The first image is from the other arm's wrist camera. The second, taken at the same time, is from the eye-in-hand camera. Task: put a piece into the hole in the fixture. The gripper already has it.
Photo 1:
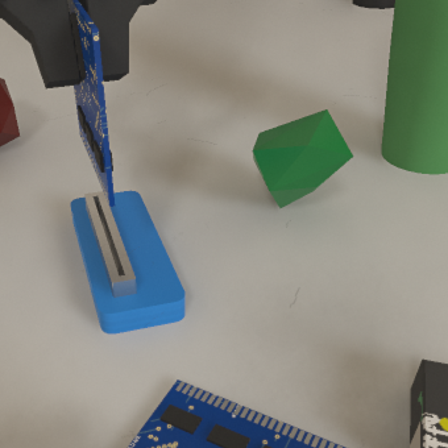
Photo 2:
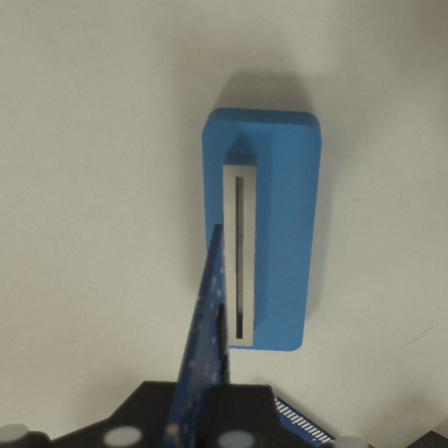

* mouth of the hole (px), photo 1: (107, 232)
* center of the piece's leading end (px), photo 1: (95, 167)
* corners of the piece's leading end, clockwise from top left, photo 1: (80, 136), (84, 135), (114, 205), (109, 206)
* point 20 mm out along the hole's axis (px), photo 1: (101, 180)
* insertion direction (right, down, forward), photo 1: [0.02, 0.75, 0.66]
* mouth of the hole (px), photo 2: (239, 266)
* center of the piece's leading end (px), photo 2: (224, 322)
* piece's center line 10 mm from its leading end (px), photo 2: (219, 355)
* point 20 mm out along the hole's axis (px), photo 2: (231, 318)
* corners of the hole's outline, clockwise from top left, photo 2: (235, 177), (243, 178), (242, 337), (236, 337)
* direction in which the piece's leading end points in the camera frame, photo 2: [0.03, -0.57, 0.82]
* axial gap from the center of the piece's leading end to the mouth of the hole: 23.8 mm
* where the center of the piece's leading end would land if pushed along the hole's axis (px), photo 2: (234, 259)
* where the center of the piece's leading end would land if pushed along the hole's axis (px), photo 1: (102, 229)
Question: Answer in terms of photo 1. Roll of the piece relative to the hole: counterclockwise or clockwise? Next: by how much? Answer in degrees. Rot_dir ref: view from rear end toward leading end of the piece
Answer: 1° counterclockwise
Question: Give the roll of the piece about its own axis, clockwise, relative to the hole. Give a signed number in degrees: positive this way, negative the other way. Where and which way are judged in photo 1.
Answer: -1
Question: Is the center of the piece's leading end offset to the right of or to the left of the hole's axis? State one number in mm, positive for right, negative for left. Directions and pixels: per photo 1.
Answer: -1.5
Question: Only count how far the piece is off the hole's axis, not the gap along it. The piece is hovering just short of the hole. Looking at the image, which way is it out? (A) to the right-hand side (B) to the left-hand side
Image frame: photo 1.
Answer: B
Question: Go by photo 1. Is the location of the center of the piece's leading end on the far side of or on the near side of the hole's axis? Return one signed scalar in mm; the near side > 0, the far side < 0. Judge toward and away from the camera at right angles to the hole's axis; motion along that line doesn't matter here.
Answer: -2.0
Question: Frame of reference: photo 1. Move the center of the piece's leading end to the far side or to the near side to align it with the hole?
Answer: near side
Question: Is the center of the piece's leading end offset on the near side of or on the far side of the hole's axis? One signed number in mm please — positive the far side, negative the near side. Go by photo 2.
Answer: -2.0
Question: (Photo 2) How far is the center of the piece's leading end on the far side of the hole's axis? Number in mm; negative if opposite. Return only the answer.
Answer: -2.0
